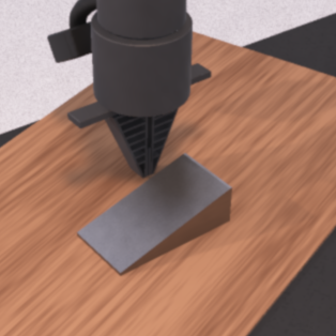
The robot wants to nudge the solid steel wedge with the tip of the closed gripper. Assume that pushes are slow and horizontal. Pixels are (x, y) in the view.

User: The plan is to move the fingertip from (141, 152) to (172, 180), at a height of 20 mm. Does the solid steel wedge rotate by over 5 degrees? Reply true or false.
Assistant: true
